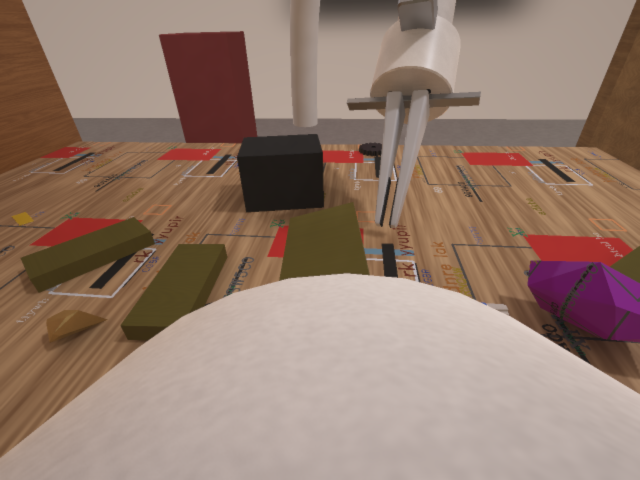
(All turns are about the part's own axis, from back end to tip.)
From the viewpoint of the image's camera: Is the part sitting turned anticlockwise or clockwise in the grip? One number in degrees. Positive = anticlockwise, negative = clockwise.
16

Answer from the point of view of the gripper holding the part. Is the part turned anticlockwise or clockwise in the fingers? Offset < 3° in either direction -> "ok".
Anticlockwise

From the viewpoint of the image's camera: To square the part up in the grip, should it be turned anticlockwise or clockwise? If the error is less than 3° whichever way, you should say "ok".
Clockwise
